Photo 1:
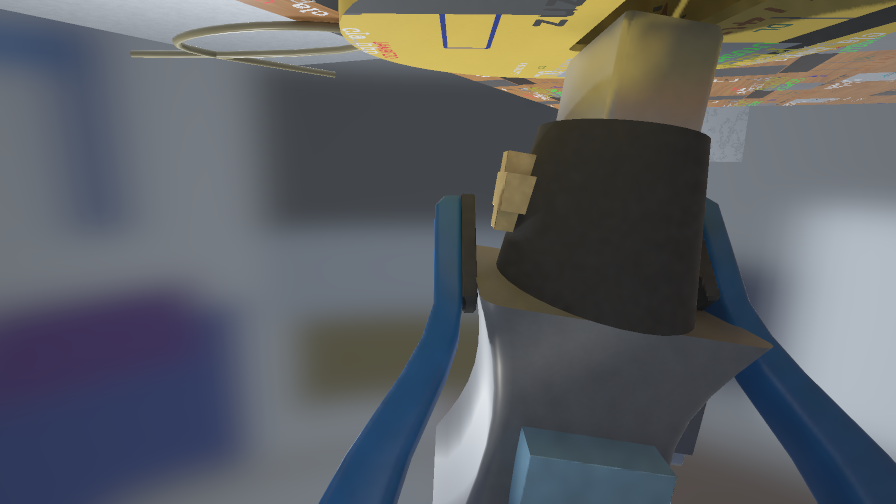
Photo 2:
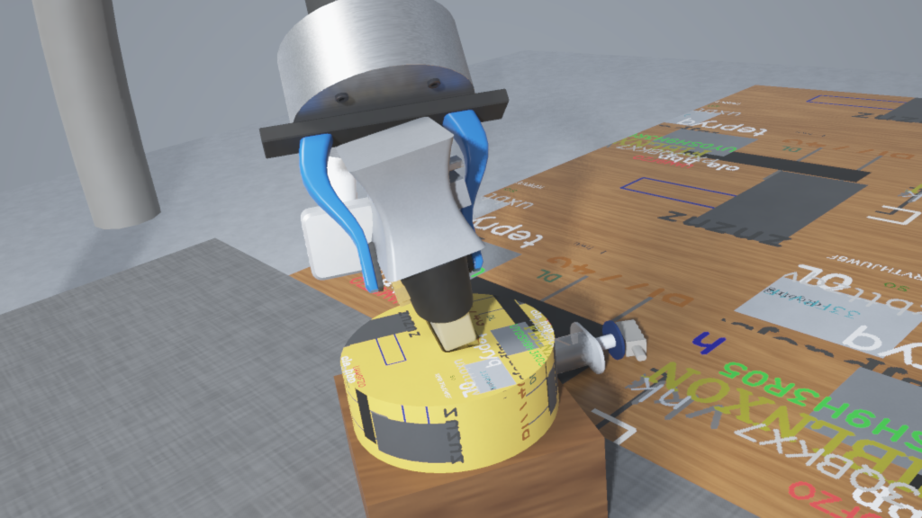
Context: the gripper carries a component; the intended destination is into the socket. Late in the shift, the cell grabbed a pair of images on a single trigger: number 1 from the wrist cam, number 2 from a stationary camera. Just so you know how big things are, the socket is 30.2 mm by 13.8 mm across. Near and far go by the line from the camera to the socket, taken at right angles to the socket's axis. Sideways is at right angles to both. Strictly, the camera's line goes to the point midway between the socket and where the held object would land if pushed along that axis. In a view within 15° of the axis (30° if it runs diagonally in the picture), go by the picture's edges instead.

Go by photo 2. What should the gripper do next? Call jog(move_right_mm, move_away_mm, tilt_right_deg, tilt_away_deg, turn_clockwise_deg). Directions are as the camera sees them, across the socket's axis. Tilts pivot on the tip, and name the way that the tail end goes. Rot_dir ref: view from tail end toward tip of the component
jog(0.0, 3.7, 9, -1, -1)
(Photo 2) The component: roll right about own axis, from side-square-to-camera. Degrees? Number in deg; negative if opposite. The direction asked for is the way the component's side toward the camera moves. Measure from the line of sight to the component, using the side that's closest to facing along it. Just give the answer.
6
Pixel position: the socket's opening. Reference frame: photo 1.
[647, 29]
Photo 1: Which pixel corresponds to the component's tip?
[631, 47]
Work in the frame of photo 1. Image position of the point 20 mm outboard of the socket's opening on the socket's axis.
[634, 172]
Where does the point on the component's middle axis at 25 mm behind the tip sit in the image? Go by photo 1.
[596, 212]
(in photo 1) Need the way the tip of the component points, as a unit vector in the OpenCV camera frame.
[0.16, -0.97, -0.15]
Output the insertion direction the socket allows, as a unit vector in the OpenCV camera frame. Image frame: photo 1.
[0.01, -0.98, -0.20]
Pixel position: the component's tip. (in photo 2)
[452, 330]
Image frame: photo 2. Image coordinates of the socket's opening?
[452, 329]
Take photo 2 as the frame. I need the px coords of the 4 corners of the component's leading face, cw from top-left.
[429, 321], [457, 310], [476, 339], [446, 351]
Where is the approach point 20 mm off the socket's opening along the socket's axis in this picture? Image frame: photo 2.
[445, 283]
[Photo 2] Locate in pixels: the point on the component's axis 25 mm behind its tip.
[433, 273]
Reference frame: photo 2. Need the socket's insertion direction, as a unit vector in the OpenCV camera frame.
[0.11, 0.90, 0.41]
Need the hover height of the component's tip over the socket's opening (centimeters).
0.17 cm
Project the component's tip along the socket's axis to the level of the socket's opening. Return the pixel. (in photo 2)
[452, 334]
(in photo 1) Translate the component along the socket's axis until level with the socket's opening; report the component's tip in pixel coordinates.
[632, 35]
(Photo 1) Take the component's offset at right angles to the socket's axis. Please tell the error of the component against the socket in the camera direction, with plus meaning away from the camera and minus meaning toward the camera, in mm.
+3.1 mm
